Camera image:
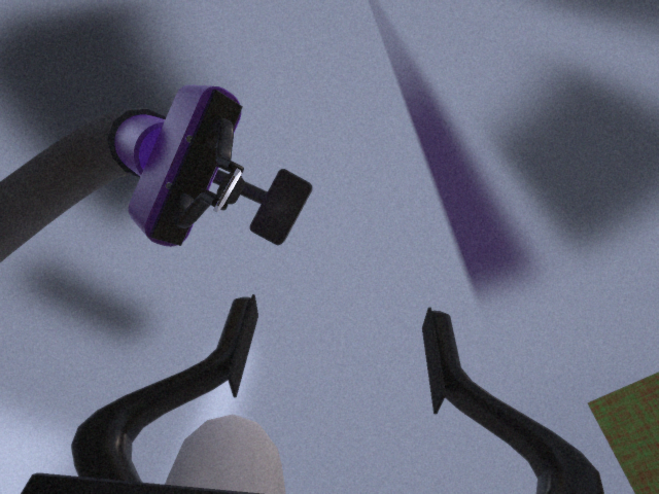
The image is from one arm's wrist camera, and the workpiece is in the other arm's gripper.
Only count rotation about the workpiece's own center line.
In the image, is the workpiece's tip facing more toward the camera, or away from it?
Toward
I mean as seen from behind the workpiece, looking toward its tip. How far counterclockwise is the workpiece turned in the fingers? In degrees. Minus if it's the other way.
+5
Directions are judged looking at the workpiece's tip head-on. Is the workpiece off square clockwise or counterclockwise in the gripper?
Clockwise
